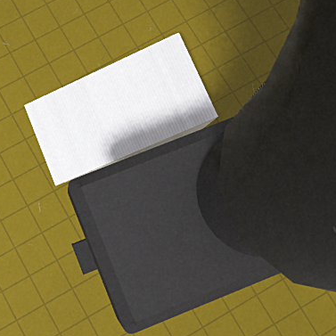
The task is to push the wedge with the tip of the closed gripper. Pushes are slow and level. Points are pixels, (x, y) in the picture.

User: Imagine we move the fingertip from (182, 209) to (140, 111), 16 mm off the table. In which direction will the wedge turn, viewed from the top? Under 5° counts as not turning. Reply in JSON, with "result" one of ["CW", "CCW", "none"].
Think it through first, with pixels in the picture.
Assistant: In the picture, it goes mostly up.
The center of mass is at (134, 105).
The push's line passes through the center of mass.
Pushing up, through the center of mass, slides it with almost no turn.
Answer: {"result": "none"}
